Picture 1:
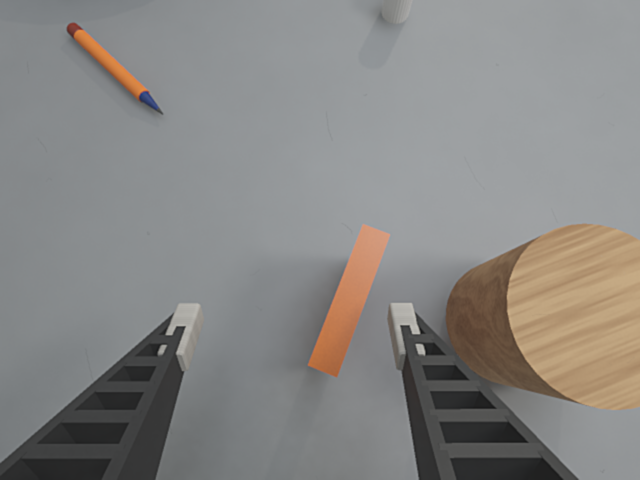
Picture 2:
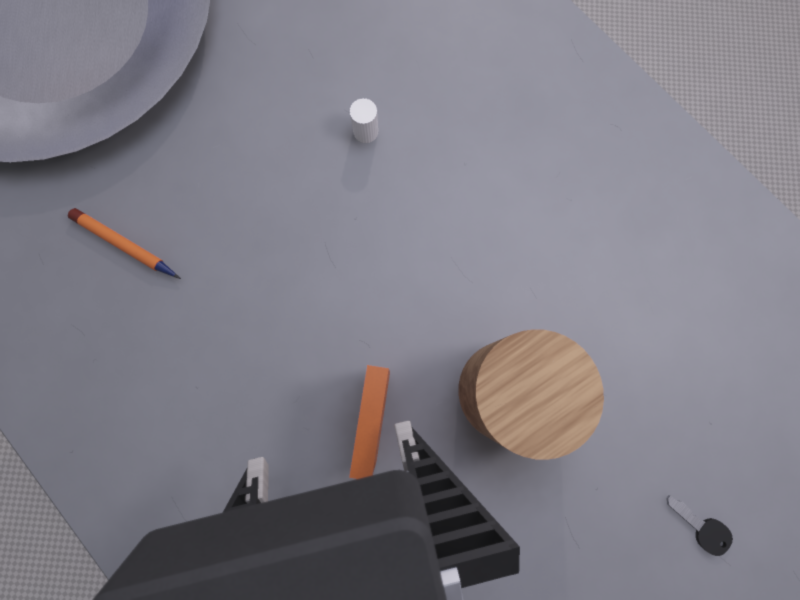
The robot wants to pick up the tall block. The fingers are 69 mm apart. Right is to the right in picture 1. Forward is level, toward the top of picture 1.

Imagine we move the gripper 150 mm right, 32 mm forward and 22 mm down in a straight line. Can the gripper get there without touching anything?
No.
